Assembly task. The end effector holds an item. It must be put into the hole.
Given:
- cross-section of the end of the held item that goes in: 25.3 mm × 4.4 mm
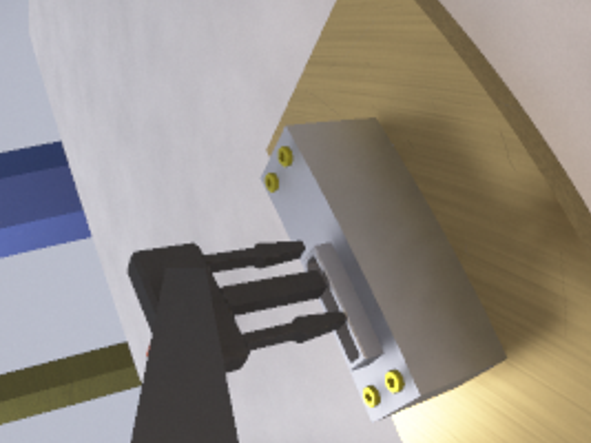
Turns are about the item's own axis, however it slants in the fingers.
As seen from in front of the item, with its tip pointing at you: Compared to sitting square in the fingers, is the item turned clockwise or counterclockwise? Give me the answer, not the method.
Counterclockwise
